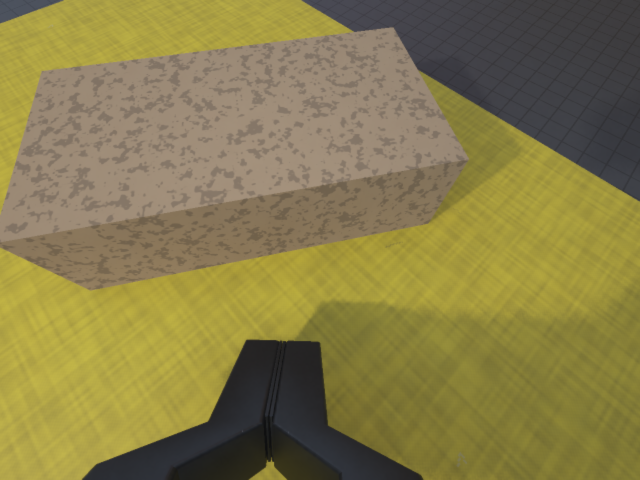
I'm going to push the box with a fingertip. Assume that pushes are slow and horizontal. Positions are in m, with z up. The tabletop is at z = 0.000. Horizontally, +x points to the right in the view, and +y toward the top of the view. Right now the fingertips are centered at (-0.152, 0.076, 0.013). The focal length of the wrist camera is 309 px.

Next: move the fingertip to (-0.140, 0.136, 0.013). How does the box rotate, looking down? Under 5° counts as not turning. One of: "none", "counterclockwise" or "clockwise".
counterclockwise
